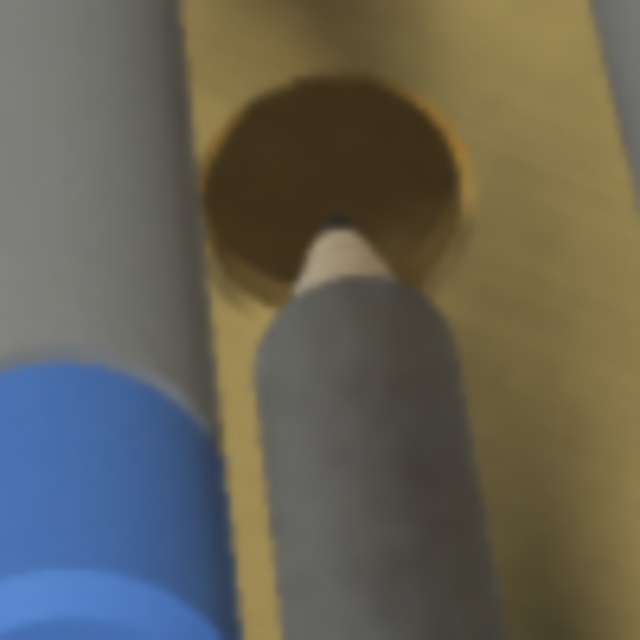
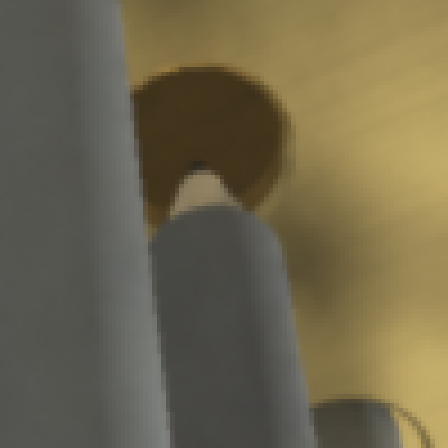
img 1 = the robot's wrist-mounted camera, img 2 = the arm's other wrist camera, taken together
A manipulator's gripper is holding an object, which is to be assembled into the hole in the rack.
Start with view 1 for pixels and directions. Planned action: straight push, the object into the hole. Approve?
Yes. It's lined up and straight, so slide it straight in.
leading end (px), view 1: (335, 222)
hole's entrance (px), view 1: (333, 209)
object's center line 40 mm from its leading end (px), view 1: (391, 619)
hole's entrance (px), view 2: (195, 156)
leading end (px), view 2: (197, 166)
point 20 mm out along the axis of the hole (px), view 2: (214, 286)
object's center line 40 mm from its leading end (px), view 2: (236, 445)
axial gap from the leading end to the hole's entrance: 1.6 mm
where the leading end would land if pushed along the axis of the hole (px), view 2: (196, 157)
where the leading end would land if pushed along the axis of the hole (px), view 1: (333, 208)
